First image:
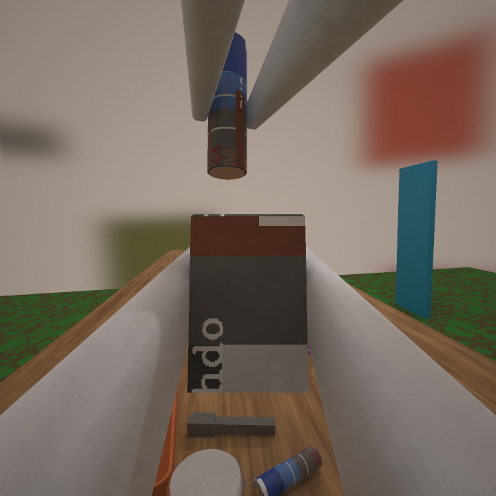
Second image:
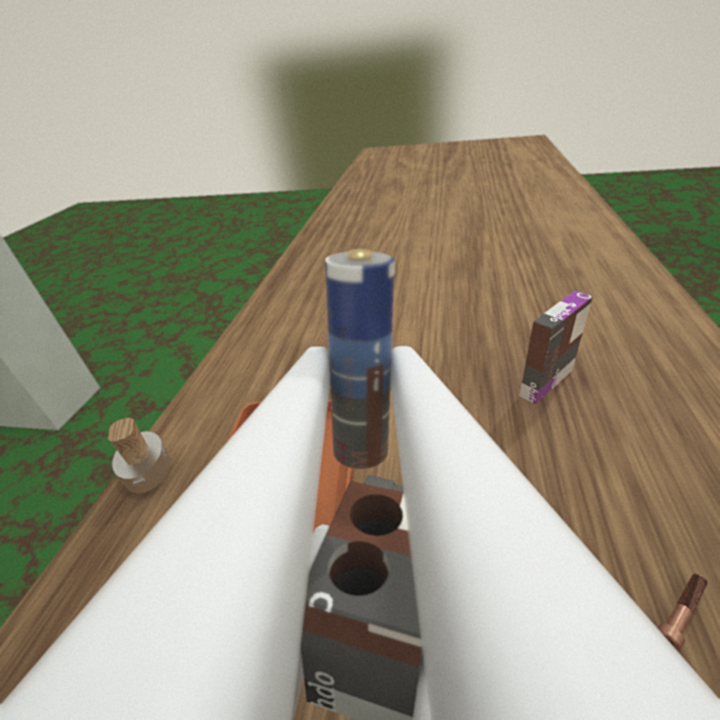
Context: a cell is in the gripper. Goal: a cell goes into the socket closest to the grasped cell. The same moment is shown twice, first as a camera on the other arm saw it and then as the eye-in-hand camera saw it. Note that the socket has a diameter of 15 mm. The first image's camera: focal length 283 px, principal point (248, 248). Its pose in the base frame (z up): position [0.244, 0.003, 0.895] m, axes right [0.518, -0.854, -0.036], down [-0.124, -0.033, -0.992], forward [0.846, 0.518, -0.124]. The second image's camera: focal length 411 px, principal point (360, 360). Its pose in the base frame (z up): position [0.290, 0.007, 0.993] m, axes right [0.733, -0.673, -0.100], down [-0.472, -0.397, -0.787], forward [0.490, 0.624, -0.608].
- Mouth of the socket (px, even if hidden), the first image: (239, 231)
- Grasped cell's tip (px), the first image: (227, 173)
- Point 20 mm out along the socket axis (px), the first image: (239, 177)
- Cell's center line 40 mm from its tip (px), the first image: (227, 70)
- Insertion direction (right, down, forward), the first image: [0.00, 1.00, -0.10]
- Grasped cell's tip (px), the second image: (360, 451)
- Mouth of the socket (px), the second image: (376, 513)
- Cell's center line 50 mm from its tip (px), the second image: (359, 257)
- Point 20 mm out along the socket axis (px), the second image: (377, 457)
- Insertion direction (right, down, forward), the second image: [0.00, 0.90, 0.44]
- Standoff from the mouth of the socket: 21.2 mm
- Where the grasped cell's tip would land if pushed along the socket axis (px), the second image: (360, 511)
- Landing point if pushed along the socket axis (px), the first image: (226, 231)

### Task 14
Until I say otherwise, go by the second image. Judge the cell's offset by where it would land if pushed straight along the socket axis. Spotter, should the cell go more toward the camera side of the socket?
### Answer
Yes

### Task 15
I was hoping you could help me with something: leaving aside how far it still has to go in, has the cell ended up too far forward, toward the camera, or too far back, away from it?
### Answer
back

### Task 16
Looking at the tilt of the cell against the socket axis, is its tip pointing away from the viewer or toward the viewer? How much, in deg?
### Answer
0°
